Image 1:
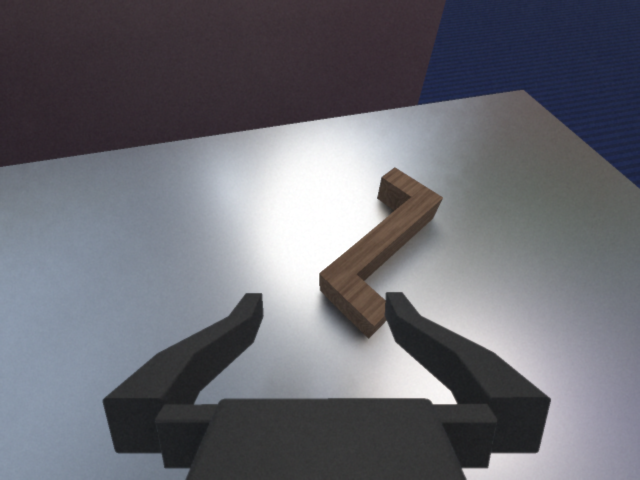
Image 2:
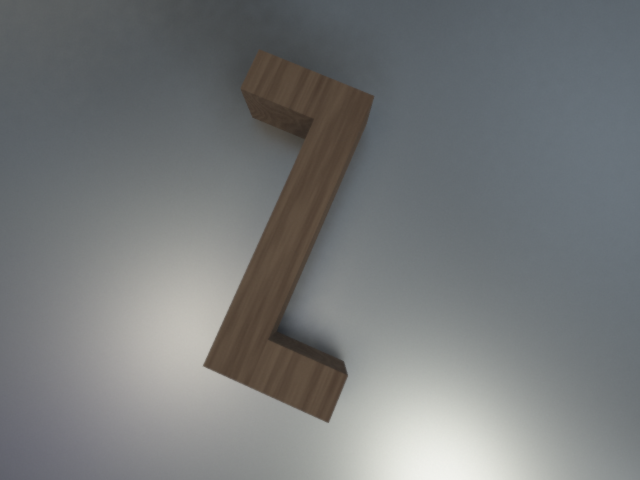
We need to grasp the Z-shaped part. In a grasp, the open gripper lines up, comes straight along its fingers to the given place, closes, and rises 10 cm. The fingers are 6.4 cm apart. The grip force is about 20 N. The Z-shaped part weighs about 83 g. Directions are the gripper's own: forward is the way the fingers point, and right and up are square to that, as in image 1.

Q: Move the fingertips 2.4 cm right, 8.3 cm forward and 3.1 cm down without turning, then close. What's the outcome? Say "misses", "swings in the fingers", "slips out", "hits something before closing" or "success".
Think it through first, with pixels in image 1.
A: Open fingertips: (313, 291) and (391, 290)
Their height above the table: 1.3 cm
Way in: clear.
The fingers overlap it by 3.6 cm from their tips.
Width at the pads: 5.0 cm
Once gripped, the pads press on it head-on.
Weight: about 83 g
Center of mass: (383, 242)
The pads can hold that.
Answer: success
